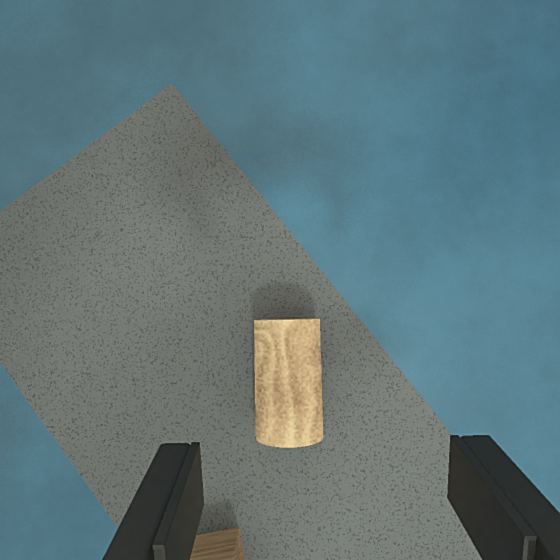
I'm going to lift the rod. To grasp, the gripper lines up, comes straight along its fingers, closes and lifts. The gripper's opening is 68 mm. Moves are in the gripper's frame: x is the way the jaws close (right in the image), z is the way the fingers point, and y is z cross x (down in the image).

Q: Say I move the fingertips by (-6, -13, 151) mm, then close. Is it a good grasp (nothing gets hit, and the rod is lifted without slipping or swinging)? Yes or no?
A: No

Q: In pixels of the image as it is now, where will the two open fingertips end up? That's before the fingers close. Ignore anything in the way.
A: (236, 302) and (343, 299)

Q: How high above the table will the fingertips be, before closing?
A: 22 mm

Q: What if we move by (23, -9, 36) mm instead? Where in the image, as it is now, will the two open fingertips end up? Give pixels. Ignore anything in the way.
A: (284, 385) and (474, 380)

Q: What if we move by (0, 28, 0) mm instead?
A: (208, 559) and (443, 554)
